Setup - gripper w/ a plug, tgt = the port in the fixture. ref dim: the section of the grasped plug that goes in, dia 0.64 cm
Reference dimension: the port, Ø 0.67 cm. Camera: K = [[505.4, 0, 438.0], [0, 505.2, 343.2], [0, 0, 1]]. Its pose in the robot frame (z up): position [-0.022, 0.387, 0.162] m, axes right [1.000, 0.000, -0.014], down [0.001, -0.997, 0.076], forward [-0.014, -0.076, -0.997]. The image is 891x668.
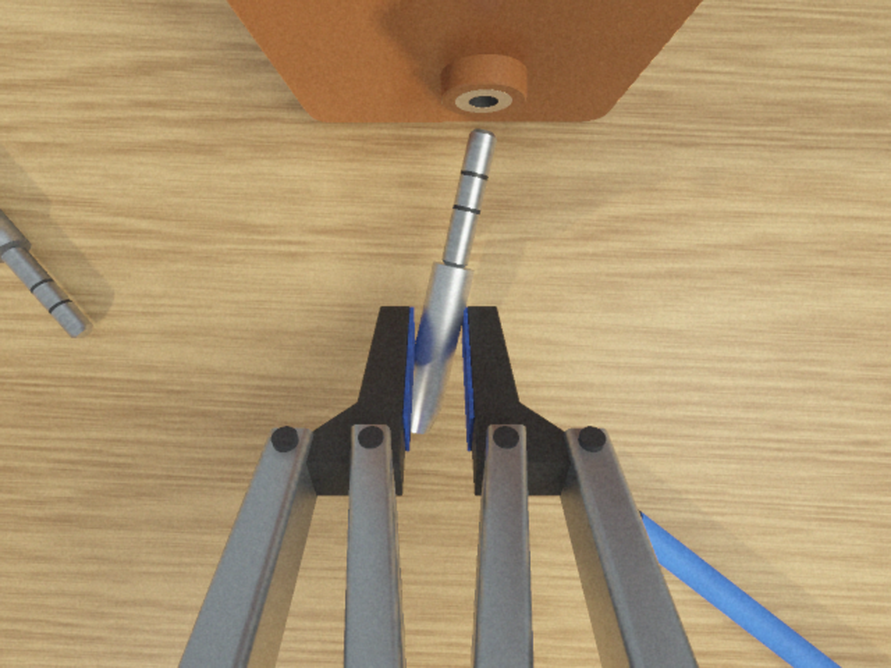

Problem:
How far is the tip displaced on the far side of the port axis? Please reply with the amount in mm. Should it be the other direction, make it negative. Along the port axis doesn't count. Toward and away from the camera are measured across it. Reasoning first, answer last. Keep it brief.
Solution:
Tip at [484, 131], port at [483, 101]
Gap along the axis ≈ 6.9 mm
Pushed straight in, it lands at [484, 99]
Its miss has a component of 2.4 px toward the camera
Scale that way ≈ 1.83 px/mm
Offset = 2.4 / 1.83 = 1.3 mm
Answer: -1.3
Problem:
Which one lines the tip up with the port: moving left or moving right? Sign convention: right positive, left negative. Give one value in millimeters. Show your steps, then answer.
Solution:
Tip at [484, 131], port at [483, 101]
Gap along the axis ≈ 6.9 mm
Pushed straight in, it lands at [484, 99]
Its miss has a component of 0.9 px right
Scale that way ≈ 4.56 px/mm
Offset = 0.9 / 4.56 = 0.2 mm
Answer: -0.2
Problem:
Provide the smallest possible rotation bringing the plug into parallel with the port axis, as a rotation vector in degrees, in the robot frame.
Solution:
[-9, 0, 13]
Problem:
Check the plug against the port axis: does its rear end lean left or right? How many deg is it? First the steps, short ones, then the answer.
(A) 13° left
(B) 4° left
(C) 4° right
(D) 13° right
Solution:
Tip at [484, 131]
50 mm back along its center line: [435, 347]
If it were straight, that would be at [482, 357]
The difference has a component of 48.5 px left
At about 4.26 px/mm, that's 48.5 / 4.26 = 11.4 mm
Its rear end leans asin(11.4 / 50) = 13° that way, so its tip points right
Answer: A
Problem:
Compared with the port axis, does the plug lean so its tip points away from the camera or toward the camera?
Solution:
toward
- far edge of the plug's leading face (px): [484, 133]
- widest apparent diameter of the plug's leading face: 20 px
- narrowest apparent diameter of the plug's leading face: 4 px
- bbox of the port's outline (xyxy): [468, 95, 498, 107]
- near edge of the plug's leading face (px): [483, 129]
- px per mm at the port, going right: 4.5
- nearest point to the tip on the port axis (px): [483, 133]
